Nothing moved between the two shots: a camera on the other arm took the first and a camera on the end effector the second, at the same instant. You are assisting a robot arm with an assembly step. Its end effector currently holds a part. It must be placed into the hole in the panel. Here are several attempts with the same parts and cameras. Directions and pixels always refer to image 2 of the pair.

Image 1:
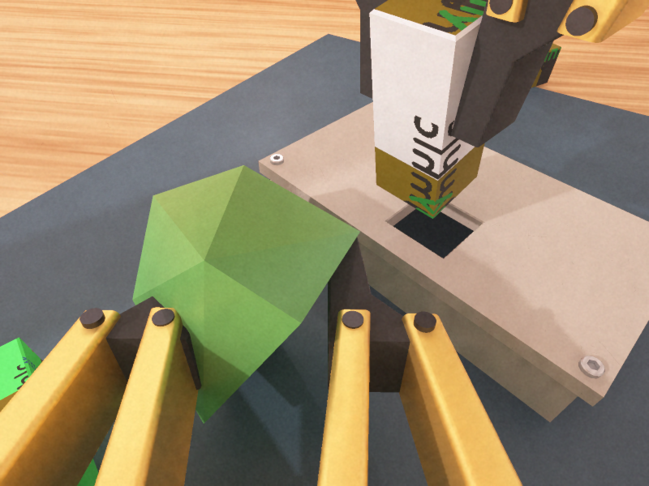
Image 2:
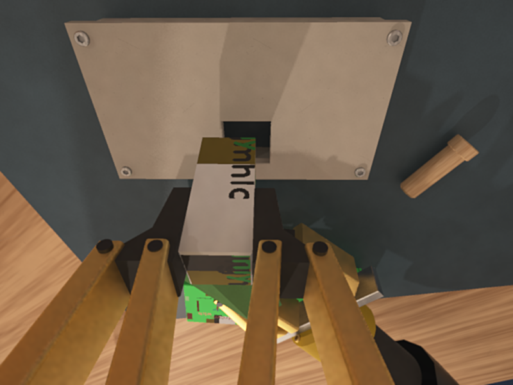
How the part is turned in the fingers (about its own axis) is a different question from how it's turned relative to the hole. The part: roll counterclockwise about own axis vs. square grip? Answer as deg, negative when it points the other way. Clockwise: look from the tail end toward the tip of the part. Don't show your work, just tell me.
0

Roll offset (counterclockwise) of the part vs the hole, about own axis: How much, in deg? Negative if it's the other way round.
0

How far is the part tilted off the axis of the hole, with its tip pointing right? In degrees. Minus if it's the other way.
-1

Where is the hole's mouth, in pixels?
(247, 143)

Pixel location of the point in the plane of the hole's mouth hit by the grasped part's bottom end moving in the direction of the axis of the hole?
(232, 142)

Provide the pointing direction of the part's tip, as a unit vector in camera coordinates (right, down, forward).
[0.01, -0.75, 0.66]

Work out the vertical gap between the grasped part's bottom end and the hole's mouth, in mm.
13.2

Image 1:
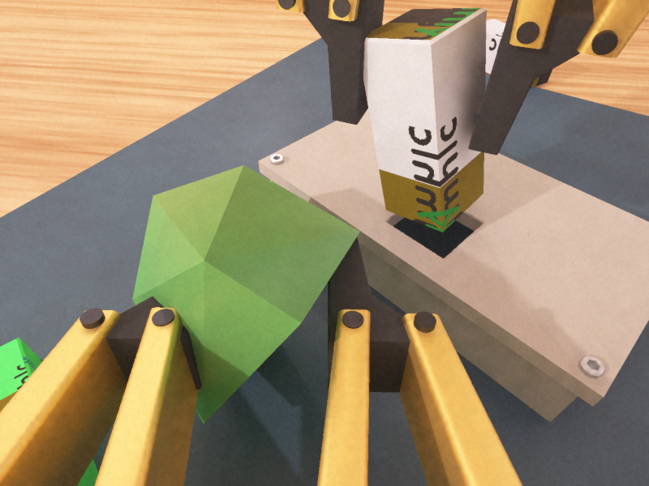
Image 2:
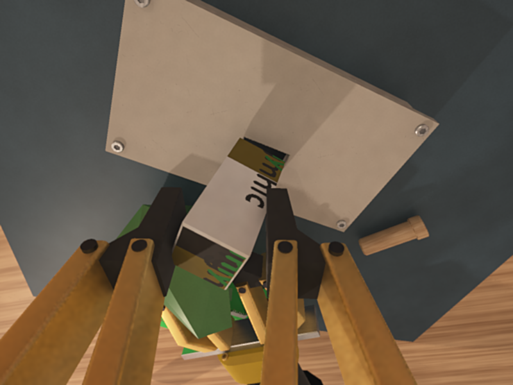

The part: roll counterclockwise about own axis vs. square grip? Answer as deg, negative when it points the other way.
-23

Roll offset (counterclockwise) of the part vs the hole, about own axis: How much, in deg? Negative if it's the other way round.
0

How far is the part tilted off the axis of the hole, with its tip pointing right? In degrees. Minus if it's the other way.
15

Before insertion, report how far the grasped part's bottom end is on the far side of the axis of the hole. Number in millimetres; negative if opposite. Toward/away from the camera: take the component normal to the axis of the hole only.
-2.8

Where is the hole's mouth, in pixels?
(257, 165)

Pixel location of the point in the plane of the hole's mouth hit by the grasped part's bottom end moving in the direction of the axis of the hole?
(253, 161)

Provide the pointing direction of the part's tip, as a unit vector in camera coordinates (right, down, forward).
[0.27, -0.59, 0.76]

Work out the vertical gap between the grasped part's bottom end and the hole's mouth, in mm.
5.5

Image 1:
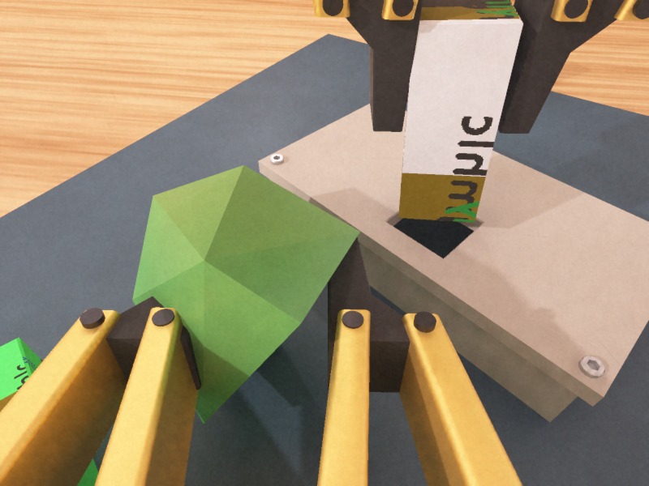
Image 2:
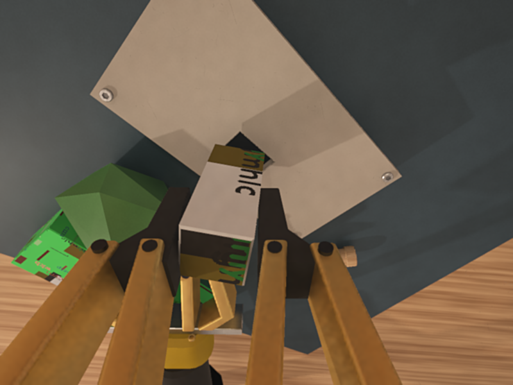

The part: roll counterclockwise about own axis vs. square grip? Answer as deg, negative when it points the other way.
-9

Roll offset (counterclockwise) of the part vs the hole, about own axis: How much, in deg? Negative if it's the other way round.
36

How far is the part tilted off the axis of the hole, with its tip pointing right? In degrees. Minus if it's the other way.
4

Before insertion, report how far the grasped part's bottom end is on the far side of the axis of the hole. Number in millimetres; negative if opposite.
-1.3

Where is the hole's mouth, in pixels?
(241, 161)

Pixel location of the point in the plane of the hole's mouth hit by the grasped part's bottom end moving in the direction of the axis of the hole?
(238, 159)

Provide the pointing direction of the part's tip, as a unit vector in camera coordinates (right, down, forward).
[0.08, -0.57, 0.82]

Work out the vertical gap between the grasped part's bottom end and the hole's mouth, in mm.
8.9
